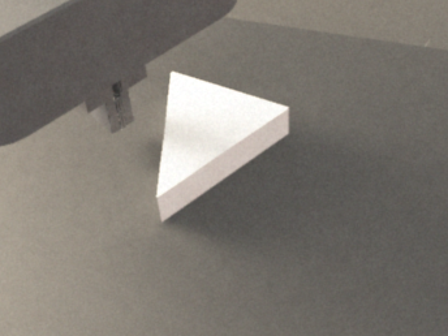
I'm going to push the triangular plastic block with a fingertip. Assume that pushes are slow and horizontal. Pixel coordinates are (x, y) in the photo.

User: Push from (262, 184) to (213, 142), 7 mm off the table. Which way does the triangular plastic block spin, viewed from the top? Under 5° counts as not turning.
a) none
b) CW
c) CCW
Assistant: a
